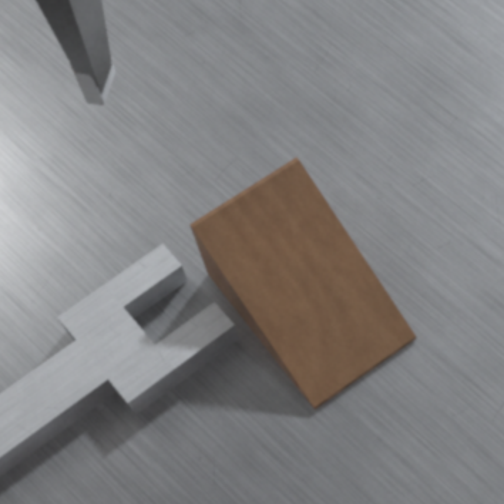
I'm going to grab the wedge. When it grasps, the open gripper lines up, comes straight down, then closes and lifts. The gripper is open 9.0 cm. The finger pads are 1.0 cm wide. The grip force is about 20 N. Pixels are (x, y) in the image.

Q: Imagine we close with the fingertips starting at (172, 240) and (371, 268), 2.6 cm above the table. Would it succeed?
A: No.
